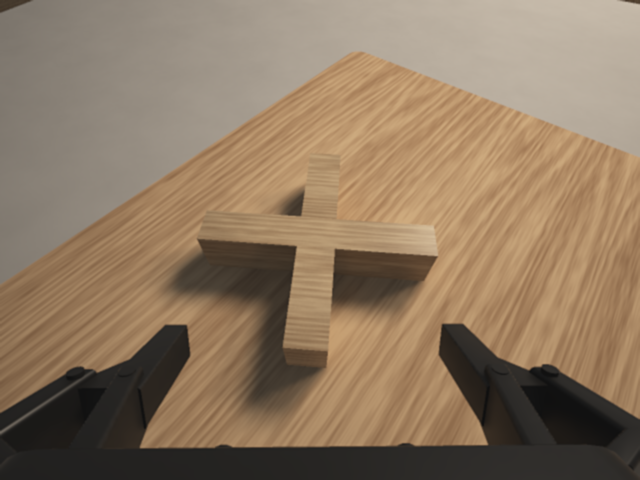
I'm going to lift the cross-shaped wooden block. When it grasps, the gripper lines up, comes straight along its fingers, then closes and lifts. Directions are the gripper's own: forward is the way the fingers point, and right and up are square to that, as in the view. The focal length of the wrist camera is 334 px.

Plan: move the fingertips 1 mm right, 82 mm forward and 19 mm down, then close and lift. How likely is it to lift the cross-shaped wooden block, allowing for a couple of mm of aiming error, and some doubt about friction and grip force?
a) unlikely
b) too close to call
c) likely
c

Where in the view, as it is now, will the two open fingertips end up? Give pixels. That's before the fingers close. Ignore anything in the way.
[238, 296] and [393, 296]

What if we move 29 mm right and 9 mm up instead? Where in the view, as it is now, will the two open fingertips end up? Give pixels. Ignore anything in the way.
[261, 320] and [515, 319]

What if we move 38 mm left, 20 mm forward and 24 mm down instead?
[128, 362] and [340, 361]

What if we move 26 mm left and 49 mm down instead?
[140, 441] and [370, 439]

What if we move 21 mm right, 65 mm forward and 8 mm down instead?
[265, 292] and [434, 291]

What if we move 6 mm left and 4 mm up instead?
[173, 332] and [426, 331]

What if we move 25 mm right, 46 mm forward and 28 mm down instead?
[269, 340] and [449, 339]

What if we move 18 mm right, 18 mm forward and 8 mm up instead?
[242, 301] and [466, 300]
